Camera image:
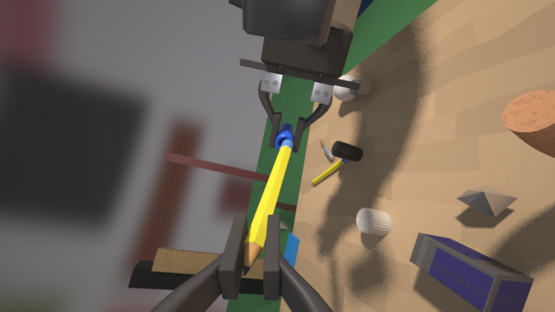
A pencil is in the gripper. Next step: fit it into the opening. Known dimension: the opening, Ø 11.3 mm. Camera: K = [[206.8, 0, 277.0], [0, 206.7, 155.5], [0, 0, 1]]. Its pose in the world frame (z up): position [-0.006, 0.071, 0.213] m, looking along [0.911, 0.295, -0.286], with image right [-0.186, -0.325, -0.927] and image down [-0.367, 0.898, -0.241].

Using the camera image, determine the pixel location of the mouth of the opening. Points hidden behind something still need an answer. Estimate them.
[284, 144]
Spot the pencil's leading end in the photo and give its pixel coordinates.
[287, 144]
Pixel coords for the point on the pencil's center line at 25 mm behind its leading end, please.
[283, 158]
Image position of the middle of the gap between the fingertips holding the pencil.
[258, 227]
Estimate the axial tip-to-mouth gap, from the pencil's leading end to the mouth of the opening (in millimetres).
4
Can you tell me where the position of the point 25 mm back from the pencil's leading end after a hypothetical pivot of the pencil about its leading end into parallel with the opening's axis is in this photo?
[285, 155]
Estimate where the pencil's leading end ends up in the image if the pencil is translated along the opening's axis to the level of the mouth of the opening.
[288, 142]
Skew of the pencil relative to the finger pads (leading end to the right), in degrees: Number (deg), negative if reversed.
11
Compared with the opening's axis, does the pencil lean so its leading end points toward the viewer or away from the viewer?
toward
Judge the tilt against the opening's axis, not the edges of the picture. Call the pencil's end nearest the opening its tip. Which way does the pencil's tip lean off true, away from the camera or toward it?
Toward
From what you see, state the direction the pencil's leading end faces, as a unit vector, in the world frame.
[0.91, -0.28, -0.30]
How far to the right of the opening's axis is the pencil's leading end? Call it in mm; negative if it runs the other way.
3
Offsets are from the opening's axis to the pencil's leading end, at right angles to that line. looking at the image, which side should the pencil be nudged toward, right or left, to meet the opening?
left
